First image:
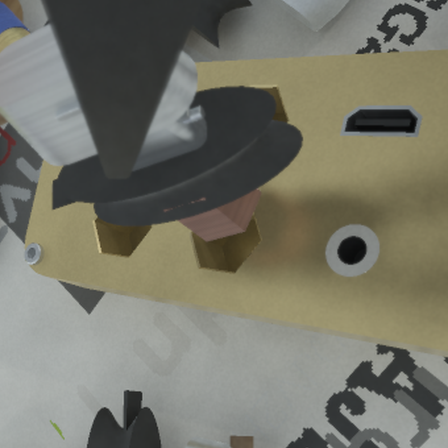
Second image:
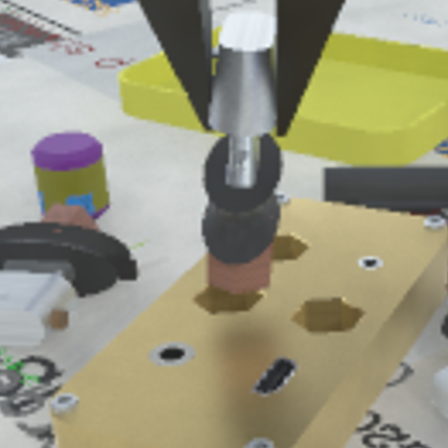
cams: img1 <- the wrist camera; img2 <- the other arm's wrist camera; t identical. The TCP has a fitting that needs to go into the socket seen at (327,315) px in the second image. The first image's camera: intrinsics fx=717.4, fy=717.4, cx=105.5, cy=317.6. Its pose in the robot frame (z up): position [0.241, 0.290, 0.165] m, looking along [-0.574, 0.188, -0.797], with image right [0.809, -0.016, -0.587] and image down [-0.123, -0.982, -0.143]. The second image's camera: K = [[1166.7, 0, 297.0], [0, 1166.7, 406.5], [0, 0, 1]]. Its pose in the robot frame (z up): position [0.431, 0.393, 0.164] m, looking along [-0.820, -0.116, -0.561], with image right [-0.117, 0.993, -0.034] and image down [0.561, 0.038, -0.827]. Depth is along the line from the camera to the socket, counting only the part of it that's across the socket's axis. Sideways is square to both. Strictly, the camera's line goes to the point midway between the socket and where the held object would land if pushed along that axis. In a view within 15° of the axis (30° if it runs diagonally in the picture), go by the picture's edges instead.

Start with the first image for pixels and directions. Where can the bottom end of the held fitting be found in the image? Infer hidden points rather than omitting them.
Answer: (224, 205)
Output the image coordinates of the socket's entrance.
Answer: (250, 120)
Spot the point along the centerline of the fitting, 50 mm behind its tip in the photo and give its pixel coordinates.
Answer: (93, 94)
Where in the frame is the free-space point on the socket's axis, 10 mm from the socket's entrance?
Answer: (230, 103)
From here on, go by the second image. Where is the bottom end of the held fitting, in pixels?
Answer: (239, 277)
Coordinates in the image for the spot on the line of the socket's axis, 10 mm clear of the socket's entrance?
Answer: (326, 279)
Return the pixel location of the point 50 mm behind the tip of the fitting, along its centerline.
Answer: (246, 83)
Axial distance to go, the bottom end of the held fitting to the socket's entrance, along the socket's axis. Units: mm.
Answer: 8.2 mm
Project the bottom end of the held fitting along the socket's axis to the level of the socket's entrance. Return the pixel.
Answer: (241, 305)
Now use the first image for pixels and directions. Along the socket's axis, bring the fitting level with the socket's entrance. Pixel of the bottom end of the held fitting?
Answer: (240, 214)
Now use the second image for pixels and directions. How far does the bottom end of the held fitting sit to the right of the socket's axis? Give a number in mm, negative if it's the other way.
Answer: -21.5
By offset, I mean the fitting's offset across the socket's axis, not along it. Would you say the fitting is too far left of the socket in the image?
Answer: Yes
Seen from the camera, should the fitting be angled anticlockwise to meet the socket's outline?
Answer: No
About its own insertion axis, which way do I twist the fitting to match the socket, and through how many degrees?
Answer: Clockwise, through 21 degrees.
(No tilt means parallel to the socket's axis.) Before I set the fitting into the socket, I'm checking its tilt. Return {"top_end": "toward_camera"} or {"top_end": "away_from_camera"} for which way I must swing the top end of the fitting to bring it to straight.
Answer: {"top_end": "away_from_camera"}
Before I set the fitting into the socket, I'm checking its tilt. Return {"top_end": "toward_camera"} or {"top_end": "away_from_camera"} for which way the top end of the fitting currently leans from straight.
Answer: {"top_end": "toward_camera"}
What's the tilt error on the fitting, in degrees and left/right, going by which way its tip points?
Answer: 5° left
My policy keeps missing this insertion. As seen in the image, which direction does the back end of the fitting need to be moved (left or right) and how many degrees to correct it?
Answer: Left, 5 degrees
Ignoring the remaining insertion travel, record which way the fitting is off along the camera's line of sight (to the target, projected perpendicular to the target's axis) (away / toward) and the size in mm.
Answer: Away, 6.9 mm
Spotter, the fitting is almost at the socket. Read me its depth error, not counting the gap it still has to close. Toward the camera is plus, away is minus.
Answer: -6.9 mm
